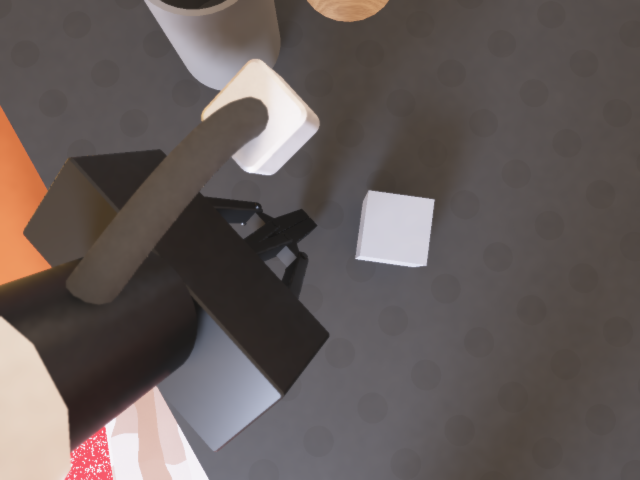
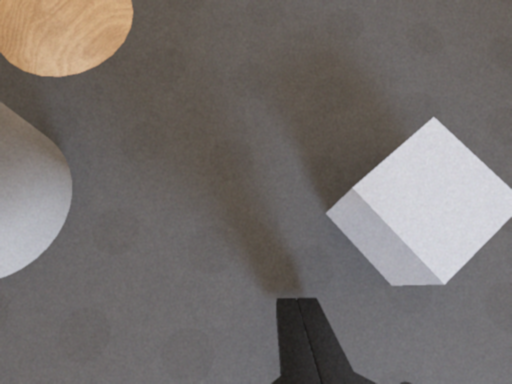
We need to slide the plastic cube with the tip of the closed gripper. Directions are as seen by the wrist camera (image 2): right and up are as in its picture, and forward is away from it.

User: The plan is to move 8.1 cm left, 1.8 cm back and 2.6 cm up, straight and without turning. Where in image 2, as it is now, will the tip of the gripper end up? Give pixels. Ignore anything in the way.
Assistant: [69, 250]

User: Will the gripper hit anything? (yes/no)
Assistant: no

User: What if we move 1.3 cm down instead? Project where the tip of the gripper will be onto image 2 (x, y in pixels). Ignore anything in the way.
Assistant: [296, 340]
